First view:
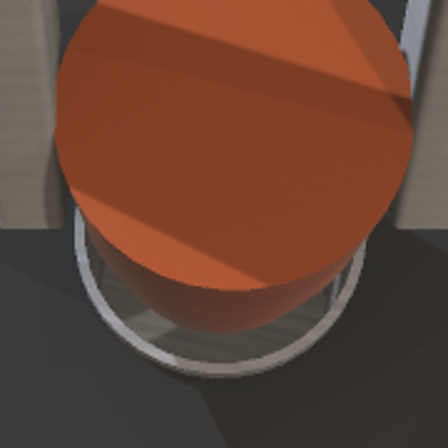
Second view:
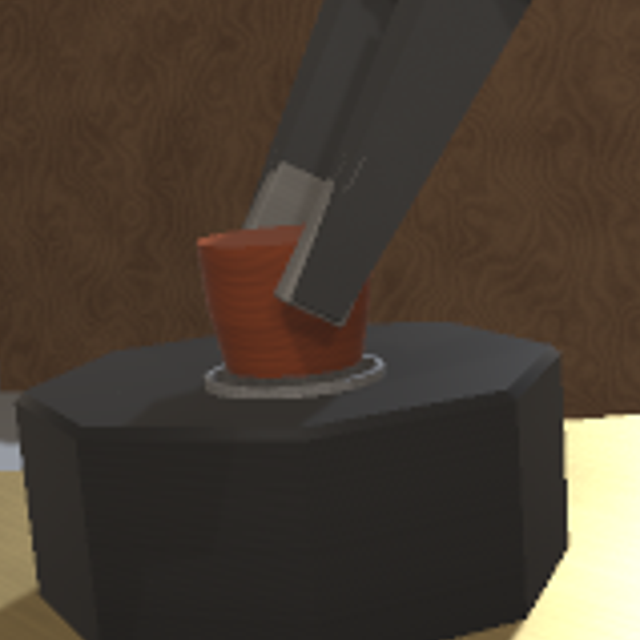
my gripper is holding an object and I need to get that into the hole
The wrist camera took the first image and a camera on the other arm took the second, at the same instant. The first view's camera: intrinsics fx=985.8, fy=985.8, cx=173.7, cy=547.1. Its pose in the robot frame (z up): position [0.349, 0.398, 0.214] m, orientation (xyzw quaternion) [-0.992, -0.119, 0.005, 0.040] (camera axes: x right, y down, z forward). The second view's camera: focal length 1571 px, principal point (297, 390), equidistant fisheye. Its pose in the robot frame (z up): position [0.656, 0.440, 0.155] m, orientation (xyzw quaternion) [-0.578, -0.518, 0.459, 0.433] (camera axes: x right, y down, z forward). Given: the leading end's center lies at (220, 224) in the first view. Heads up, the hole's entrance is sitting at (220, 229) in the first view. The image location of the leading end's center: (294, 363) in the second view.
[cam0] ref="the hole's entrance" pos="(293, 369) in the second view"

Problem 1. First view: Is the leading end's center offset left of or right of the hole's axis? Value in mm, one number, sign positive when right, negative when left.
0.0

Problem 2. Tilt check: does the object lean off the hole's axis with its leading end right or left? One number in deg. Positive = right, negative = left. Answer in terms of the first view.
0

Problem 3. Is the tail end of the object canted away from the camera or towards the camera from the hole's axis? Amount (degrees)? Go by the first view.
0°
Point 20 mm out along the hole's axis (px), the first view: (229, 153)
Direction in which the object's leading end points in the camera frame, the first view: [0.00, 0.08, 1.00]
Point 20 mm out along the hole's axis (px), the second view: (285, 272)
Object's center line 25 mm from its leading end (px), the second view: (284, 241)
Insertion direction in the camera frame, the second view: [0.08, 0.98, 0.20]
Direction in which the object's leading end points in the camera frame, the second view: [0.08, 0.98, 0.20]
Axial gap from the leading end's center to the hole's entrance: 1.3 mm
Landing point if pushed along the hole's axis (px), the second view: (294, 369)
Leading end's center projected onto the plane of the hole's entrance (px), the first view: (220, 228)
